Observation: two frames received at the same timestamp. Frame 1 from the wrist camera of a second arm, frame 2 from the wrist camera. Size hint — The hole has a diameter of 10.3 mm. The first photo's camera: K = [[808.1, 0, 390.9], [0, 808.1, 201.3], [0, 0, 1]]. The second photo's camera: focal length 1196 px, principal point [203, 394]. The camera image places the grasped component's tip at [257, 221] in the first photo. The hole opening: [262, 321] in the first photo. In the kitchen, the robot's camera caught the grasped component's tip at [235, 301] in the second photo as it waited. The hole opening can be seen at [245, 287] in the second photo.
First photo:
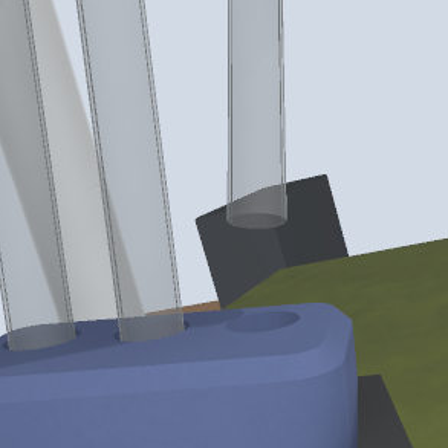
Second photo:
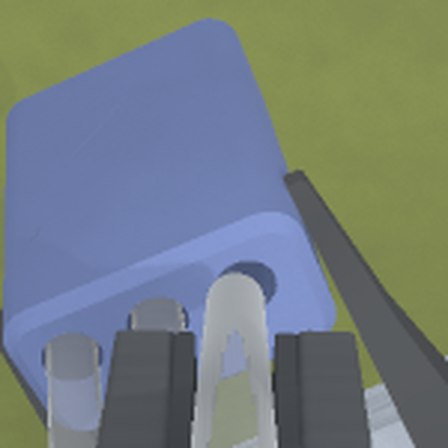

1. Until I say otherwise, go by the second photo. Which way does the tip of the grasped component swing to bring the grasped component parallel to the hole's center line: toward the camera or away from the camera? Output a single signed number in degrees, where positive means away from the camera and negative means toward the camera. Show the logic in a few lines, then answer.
If it were straight, the grasped component would be seen about 36° from end-on
It's seen about 13° from end-on
Its back end leans 36 - 13 = 23° toward the camera, so its tip points away from the camera
Answer: -23

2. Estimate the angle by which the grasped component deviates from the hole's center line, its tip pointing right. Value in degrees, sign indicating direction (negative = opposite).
3

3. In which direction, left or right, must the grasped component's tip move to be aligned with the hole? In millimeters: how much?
Right, 2.1 mm

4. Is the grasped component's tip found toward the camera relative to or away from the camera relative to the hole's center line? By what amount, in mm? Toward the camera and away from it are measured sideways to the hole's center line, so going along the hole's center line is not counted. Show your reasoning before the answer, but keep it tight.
The second photo: tip at [235, 301], hole at [245, 287]
The first photo: tip at [257, 221], hole at [262, 321]
Let g be the gap along the axis, d the offset away from the second photo's camera, and s the offset to the right in the second photo
s ≈ -2.1 mm
In the second photo it looks 1.7 mm out along the axis: 0.59 g + 0.81 d + 0.01 s = 1.7
In the first photo it looks 14.6 mm out along the axis: 0.97 g - 0.24 d - 0.09 s = 14.6
Solving: g = 13.0 mm, d = -7.4 mm
Answer: Toward, 7.4 mm

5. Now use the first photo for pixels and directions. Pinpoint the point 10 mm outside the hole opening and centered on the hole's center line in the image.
[255, 251]

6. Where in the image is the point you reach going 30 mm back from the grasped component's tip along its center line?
[255, 37]

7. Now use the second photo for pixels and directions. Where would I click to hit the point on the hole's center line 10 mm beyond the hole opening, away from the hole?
[254, 323]

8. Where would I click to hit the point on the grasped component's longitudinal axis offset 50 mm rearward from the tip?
[234, 404]

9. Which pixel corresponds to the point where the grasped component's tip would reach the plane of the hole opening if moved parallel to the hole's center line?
[223, 253]

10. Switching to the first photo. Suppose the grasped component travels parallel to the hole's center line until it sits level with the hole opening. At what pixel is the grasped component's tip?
[266, 307]

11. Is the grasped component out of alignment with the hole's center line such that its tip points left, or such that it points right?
Left
